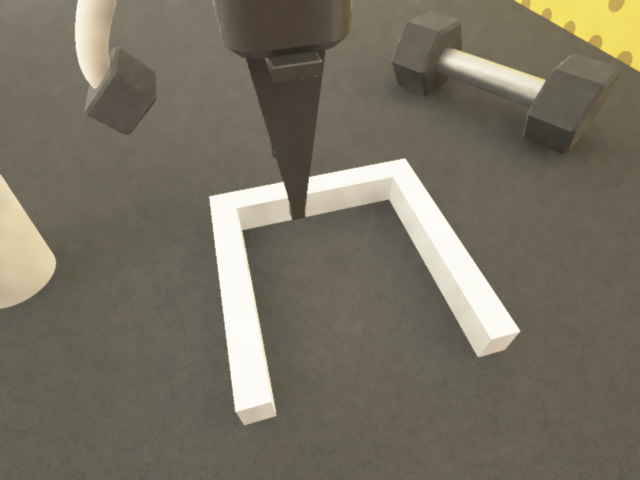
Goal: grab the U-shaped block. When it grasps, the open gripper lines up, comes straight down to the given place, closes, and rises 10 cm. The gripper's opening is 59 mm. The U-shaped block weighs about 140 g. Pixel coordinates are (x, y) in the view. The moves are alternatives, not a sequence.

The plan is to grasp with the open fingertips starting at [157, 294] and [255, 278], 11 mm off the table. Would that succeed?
Yes.

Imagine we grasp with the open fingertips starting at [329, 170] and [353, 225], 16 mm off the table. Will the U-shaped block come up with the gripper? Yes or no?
Yes

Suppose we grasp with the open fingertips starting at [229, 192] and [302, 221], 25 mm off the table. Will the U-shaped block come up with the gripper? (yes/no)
no

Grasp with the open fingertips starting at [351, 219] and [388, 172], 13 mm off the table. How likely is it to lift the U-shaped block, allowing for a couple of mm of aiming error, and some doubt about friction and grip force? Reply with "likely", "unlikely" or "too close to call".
unlikely

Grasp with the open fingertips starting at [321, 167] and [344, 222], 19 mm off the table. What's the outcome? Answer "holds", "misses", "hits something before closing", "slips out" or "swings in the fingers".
holds

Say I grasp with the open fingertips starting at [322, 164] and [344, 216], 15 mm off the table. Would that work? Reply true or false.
true
